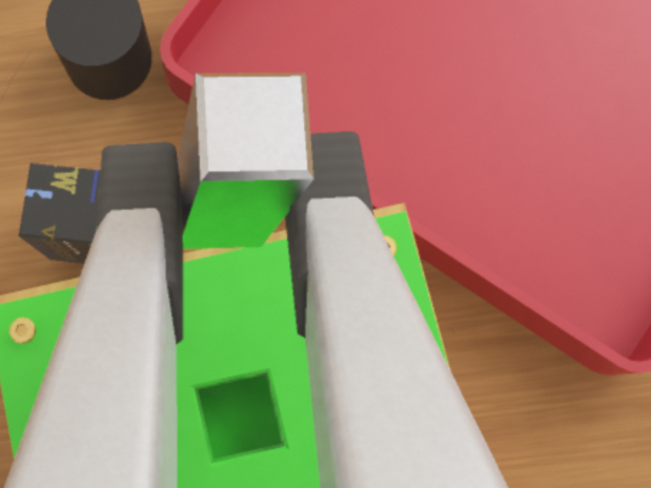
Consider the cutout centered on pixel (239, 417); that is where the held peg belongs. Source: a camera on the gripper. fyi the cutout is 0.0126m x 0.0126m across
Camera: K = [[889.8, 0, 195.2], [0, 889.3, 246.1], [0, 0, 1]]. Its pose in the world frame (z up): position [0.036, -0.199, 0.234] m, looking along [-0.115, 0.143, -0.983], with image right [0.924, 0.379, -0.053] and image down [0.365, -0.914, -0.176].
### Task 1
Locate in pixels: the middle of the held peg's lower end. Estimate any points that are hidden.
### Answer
(217, 209)
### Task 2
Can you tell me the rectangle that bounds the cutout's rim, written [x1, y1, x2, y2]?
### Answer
[194, 371, 285, 463]
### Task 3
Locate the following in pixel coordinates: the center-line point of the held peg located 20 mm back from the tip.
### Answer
(234, 170)
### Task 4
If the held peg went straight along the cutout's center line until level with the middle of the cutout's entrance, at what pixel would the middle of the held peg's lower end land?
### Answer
(220, 234)
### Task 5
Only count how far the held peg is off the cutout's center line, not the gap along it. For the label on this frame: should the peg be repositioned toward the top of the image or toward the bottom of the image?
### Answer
Bottom
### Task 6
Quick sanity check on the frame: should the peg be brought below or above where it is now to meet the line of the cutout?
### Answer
Below
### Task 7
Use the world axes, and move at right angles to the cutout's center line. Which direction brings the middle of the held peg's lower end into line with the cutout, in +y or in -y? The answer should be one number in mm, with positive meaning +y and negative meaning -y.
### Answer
-27.5
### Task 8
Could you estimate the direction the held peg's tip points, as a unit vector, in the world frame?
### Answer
[-0.12, -0.08, -0.99]
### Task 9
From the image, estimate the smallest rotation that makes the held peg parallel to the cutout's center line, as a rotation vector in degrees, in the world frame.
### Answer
[5, -7, 0]
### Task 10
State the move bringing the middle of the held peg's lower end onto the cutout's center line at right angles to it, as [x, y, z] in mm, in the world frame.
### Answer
[14.4, -27.5, 0.0]
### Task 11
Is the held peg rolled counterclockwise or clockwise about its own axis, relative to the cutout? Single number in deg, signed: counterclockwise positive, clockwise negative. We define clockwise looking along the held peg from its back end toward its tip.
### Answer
-10
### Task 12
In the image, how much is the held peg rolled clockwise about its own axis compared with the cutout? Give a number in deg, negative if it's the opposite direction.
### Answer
10
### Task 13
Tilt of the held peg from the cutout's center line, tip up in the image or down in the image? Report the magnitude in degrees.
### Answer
2 deg down
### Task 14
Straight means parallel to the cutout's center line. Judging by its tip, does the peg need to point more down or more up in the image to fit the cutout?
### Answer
up
